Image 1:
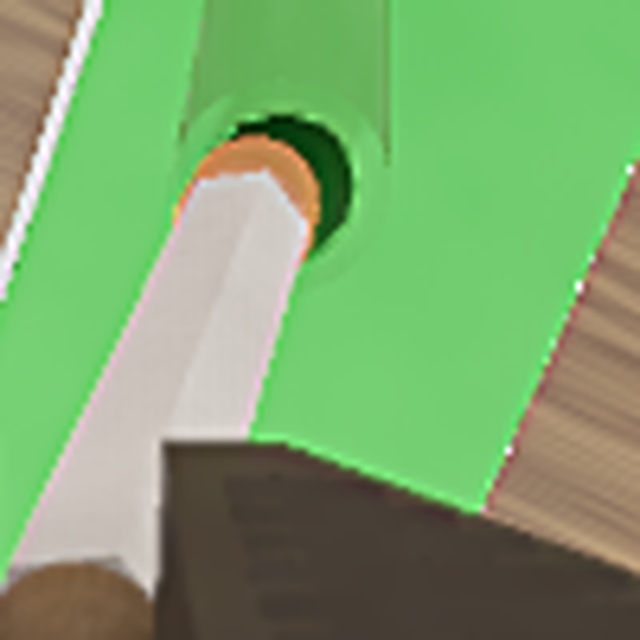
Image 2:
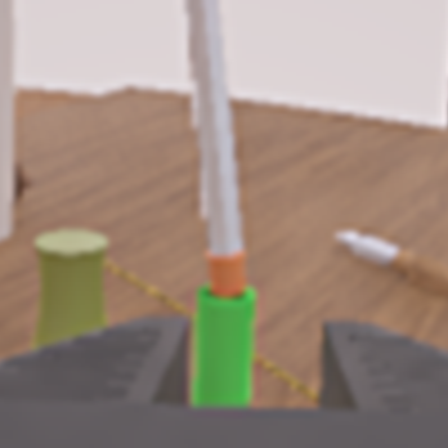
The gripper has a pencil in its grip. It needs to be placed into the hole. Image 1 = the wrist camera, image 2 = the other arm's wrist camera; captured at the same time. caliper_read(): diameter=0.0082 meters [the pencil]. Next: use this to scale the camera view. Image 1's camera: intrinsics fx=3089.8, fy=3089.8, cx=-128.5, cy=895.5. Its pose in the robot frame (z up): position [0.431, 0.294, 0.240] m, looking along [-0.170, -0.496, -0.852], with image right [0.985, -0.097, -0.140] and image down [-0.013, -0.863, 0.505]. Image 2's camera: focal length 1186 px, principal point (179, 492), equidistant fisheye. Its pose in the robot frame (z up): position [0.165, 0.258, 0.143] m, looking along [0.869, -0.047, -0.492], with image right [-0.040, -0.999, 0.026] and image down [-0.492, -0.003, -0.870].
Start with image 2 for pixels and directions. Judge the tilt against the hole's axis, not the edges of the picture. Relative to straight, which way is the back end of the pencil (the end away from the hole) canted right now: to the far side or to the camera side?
Camera side

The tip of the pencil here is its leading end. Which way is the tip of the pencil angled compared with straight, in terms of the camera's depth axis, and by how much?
Away from the camera, 3°

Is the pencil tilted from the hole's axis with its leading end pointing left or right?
Right

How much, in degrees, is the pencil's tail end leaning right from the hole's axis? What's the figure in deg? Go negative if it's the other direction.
-7

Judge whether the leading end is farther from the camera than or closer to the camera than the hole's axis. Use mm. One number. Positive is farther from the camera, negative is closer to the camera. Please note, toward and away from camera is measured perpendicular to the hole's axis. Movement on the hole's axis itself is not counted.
-2

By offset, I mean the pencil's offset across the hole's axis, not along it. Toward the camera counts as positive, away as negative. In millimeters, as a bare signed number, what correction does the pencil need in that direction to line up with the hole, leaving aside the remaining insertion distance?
-2
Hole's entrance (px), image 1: (279, 190)
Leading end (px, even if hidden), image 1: (253, 201)
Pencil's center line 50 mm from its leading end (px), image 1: (175, 399)
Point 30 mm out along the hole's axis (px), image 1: (264, 362)
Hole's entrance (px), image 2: (226, 293)
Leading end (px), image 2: (228, 292)
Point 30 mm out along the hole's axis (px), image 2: (231, 167)
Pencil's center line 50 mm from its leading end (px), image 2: (209, 80)
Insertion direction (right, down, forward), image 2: [-0.03, 0.87, 0.49]
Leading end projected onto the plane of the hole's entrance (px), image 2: (228, 295)
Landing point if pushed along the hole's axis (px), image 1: (253, 197)

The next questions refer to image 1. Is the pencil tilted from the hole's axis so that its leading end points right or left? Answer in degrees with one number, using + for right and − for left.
3

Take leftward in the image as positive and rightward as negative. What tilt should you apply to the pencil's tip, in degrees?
3°

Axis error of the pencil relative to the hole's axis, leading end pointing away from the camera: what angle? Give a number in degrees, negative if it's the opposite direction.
7

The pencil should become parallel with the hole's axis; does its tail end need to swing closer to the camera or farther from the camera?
Farther
